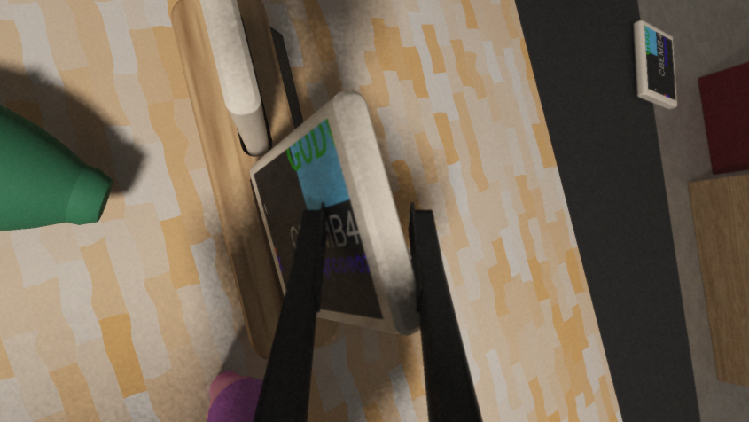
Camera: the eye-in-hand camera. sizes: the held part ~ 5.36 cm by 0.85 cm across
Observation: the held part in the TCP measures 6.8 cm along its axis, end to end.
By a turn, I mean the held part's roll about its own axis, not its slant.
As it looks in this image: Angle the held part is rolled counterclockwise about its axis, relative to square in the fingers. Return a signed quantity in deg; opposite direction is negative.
18
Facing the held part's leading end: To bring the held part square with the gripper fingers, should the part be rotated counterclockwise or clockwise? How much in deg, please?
18° counterclockwise
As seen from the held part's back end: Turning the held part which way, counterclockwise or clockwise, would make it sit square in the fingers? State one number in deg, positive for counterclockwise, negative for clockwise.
-18
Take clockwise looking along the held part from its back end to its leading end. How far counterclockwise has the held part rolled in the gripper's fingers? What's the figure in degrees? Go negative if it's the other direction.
18
